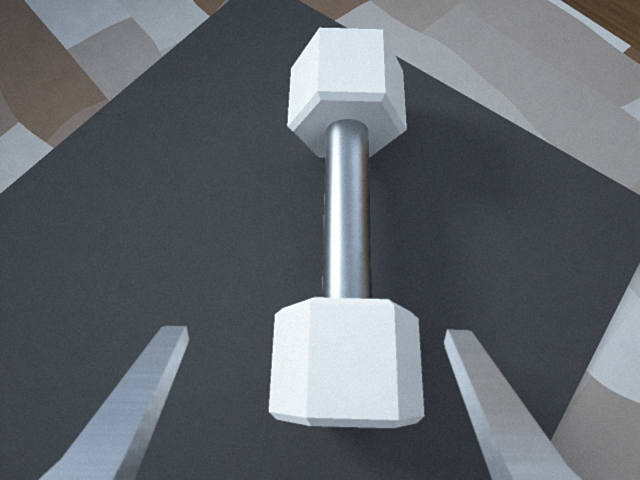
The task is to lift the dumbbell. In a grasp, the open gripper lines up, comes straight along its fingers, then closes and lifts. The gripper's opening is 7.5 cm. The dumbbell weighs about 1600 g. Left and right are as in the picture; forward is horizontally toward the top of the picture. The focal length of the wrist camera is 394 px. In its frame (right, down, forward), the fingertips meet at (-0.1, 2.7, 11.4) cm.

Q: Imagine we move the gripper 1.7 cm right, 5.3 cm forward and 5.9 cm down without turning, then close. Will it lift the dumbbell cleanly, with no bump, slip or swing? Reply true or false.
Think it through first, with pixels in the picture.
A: Open fingertips: (273, 234) and (429, 236)
Their height above the table: 4.0 cm
Way in: clear.
The fingers overlap it by 0.4 cm from their tips.
They meet a corner or a slope.
That's too steep for friction to hold.
Answer: false

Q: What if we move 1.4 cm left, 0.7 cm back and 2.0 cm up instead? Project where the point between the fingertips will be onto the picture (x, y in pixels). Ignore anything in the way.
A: (258, 352)

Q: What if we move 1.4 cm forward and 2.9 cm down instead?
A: (316, 306)

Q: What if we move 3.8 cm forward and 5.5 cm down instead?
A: (316, 264)

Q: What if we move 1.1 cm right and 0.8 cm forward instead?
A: (354, 305)

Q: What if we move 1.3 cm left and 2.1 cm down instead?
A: (279, 340)

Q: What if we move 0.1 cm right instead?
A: (319, 334)

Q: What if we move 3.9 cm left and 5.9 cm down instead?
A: (224, 351)

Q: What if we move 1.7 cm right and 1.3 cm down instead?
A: (370, 339)
